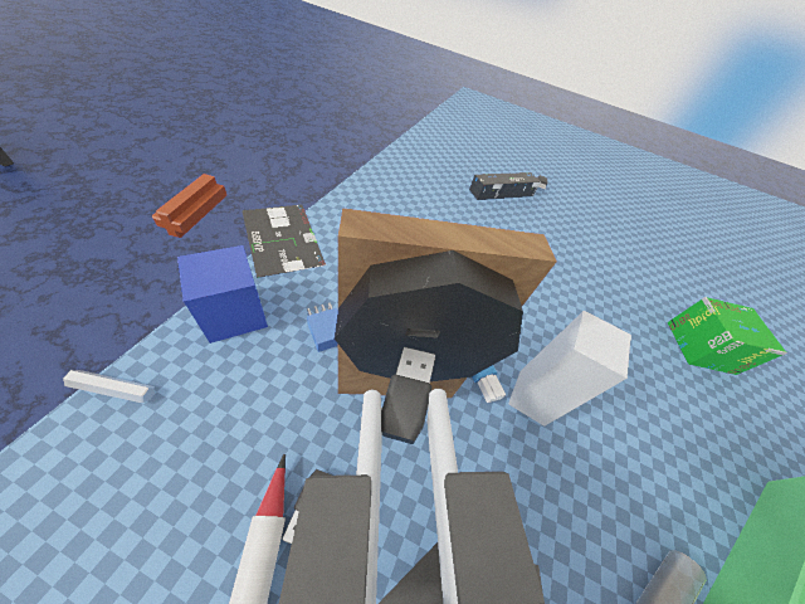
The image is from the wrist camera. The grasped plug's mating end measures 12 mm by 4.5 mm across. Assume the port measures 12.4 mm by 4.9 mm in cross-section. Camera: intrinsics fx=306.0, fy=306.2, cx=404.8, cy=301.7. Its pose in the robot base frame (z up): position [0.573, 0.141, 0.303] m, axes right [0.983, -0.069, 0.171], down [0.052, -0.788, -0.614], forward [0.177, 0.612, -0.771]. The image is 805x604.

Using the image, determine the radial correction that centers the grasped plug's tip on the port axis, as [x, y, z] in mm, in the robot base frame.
[0.1, 0.0, 6.5]

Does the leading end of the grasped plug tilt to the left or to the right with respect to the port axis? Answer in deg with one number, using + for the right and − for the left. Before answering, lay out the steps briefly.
Leading end at (419,353)
30 mm back along its center line: (398,435)
If it were straight, that would be at (424,437)
The difference has a component of 26.2 px to the left
At about 3.14 px/mm, that's 26.2 / 3.14 = 8.3 mm
Its rear end leans asin(8.3 / 30) = 16° that way, so its leading end points to the right
=> 16

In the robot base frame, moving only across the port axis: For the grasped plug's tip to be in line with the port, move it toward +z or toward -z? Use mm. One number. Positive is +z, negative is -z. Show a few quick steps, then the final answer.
Move to the right ≈ 1.7 mm, along [0.97, -0.04, 0.24]
Move away from the viewer ≈ -6.2 mm, along [0.24, -0.01, -0.97]
z: 1.7 × 0.24 + -6.2 × -0.97 = 6.4 mm
=> 6.4

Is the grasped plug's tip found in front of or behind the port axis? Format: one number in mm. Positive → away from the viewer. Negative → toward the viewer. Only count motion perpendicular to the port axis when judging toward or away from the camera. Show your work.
Leading end at (419,353), port at (422,333)
Gap along the axis ≈ 4.8 mm
Pushed straight in, it lands at (418,342)
Its miss has a component of 8.7 px away from the viewer
Scale that way ≈ 1.4 px/mm
Offset = 8.7 / 1.4 = 6.2 mm
=> 6.2

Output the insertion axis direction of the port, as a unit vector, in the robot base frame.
[0.05, 1.00, 0.00]

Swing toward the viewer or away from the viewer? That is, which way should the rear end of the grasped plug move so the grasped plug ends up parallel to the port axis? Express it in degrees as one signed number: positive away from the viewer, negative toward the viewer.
-3

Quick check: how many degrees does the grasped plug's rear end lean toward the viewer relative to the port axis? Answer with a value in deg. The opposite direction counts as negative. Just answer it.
-3

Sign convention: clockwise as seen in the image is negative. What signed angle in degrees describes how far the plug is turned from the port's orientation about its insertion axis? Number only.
9
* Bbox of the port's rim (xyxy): [405, 328, 440, 337]
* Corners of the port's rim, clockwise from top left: (407,328), (440,330), (437,337), (405,335)
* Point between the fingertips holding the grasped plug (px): (404,405)
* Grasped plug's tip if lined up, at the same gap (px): (423,344)
